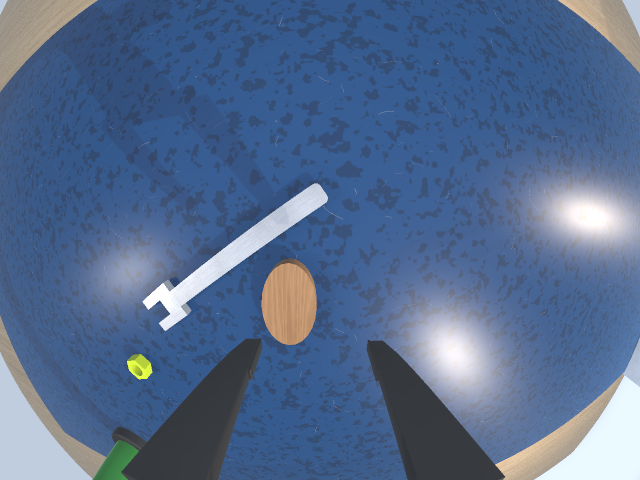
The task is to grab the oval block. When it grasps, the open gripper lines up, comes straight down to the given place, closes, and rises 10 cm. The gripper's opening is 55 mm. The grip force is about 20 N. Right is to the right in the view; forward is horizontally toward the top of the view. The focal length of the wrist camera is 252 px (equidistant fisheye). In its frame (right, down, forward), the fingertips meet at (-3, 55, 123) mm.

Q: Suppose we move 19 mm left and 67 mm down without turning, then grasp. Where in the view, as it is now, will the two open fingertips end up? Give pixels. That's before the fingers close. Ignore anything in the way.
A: (255, 292) and (326, 294)

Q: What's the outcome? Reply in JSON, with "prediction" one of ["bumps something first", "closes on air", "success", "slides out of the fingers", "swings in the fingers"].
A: {"prediction": "success"}

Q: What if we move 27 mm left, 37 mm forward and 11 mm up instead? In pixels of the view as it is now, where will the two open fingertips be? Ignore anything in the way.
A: (193, 283) and (313, 289)

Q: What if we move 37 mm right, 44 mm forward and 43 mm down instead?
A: (330, 244) and (413, 245)

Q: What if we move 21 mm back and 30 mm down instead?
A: (273, 343) and (356, 344)

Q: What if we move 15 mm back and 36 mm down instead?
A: (274, 331) and (355, 333)
